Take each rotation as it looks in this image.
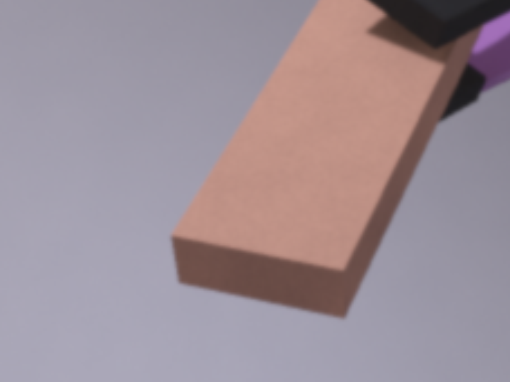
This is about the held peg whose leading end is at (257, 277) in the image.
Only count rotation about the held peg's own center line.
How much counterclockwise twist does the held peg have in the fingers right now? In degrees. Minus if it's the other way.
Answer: +17

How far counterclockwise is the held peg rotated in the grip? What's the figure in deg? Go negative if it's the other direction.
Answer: +17
